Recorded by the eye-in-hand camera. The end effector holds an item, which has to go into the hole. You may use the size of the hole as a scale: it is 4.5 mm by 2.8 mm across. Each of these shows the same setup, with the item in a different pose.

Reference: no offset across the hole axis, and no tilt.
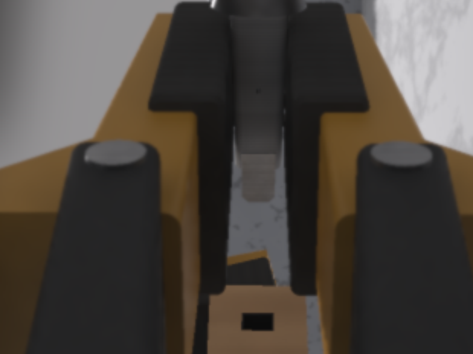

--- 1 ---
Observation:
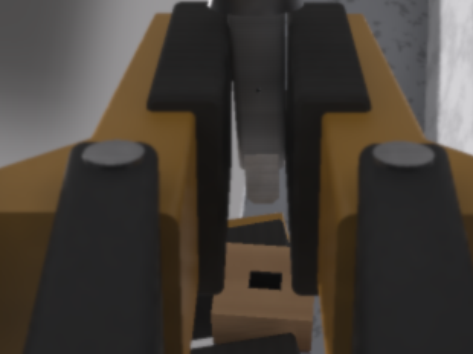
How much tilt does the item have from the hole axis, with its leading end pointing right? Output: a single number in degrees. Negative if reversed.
1
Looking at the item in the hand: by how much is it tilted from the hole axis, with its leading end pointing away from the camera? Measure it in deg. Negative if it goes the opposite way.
-1
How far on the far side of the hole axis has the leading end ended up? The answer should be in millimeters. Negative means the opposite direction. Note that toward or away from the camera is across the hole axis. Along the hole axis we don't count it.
-3.9
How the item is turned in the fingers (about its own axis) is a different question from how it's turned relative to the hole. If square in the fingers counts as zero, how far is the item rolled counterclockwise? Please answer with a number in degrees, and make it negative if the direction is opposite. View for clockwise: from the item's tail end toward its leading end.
-1
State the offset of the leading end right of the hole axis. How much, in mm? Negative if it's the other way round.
-0.3
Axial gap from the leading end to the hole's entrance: 23.5 mm

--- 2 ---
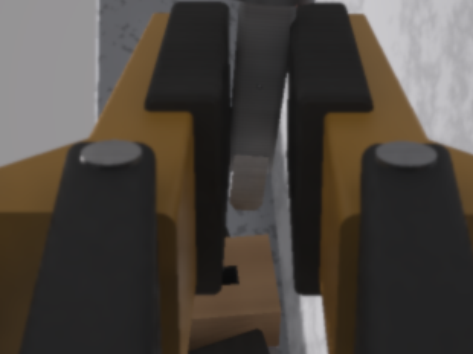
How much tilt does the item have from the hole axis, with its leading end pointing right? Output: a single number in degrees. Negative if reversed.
-4
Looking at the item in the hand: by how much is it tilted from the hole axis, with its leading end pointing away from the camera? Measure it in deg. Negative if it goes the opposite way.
-4
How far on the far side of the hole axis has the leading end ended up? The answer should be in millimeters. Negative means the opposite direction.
3.1
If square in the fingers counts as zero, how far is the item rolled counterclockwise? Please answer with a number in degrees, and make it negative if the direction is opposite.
0
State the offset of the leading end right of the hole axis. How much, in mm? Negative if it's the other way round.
3.2
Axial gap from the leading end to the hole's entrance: 10.9 mm

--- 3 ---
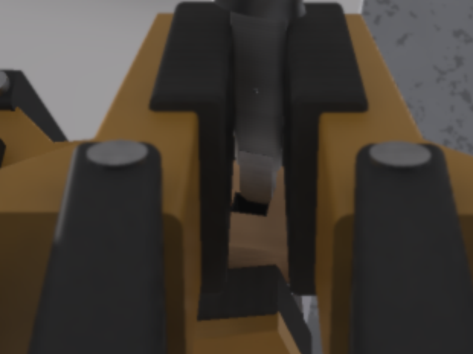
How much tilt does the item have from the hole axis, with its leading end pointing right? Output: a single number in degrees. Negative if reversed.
-6
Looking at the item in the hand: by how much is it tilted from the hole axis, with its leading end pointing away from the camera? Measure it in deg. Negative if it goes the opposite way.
-7
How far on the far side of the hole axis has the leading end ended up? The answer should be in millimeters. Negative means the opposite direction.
-0.1
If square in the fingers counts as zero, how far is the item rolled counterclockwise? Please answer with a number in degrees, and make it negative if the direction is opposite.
-14
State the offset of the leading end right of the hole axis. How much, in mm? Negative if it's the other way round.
1.1
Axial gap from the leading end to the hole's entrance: 1.4 mm

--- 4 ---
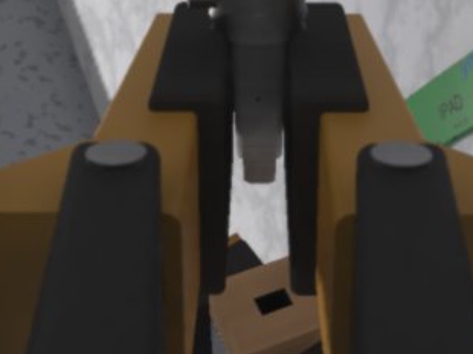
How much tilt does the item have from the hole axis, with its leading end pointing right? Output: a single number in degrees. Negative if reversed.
0
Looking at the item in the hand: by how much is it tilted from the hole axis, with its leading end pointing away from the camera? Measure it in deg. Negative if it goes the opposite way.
12
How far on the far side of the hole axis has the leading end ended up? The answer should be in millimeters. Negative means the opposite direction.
6.1
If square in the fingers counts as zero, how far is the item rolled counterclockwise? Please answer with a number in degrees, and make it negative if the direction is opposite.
0
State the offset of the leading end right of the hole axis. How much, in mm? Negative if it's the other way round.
-2.1
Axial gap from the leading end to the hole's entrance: 19.8 mm

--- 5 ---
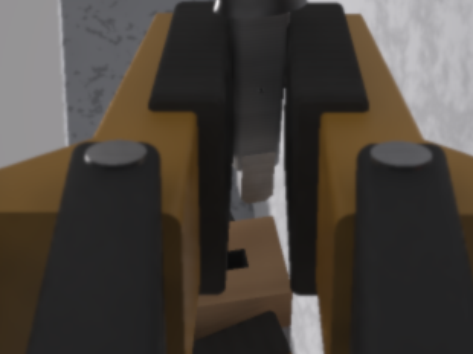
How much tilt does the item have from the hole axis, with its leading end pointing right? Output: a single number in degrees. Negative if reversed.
-1
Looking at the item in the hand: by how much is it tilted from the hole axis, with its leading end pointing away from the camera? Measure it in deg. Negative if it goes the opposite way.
0
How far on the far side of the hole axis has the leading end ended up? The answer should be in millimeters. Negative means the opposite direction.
3.7
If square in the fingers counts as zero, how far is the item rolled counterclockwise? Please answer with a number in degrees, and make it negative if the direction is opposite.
12
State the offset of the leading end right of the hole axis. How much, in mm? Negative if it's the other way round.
3.5
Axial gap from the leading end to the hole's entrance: 8.7 mm

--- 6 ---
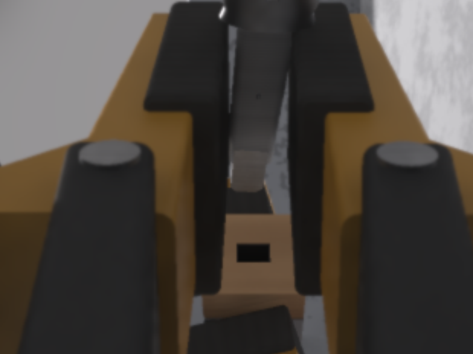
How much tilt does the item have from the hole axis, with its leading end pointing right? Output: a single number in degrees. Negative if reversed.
-5
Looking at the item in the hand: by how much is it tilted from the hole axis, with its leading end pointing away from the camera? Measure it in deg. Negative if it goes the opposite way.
-2
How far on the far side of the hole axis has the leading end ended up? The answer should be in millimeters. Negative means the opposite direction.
0.5
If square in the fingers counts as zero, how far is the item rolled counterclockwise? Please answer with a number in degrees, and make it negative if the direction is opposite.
0
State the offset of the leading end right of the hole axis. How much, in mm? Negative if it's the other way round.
-1.0
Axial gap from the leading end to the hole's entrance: 17.3 mm

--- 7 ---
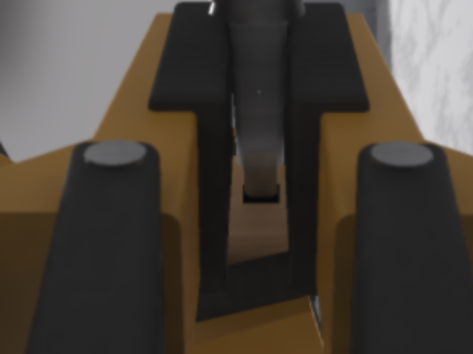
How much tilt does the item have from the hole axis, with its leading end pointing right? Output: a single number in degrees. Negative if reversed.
0
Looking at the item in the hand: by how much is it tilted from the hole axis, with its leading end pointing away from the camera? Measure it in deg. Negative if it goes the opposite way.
0
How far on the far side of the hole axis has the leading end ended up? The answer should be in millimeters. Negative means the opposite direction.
0.0
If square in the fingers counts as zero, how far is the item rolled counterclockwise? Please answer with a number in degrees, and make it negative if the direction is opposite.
0
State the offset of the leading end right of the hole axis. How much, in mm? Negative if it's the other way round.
0.0
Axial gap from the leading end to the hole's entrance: 0.2 mm
